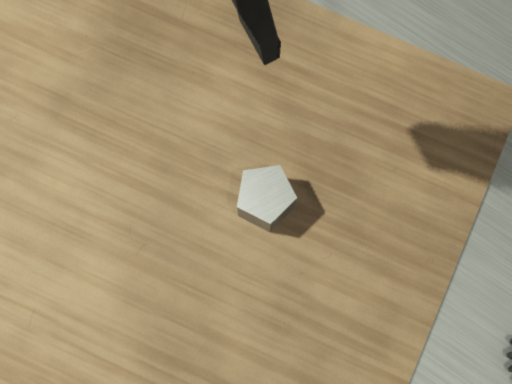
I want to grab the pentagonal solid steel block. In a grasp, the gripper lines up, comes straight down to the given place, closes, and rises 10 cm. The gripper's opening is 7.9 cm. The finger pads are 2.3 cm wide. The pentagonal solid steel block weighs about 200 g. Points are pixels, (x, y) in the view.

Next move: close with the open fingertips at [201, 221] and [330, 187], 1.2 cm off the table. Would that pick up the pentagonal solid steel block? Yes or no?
Yes
